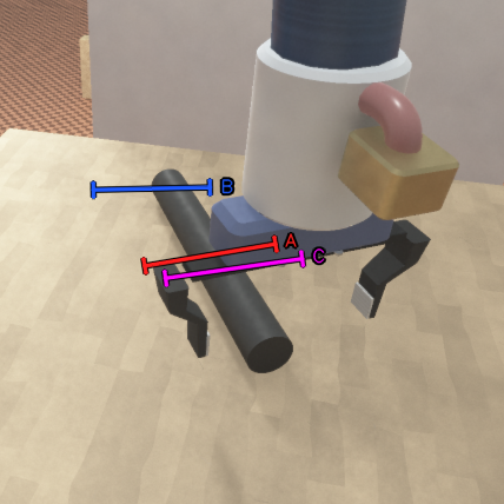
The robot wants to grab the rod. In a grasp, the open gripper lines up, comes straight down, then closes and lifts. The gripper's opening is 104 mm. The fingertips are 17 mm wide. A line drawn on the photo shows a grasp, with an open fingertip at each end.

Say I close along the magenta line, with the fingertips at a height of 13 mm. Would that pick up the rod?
Yes
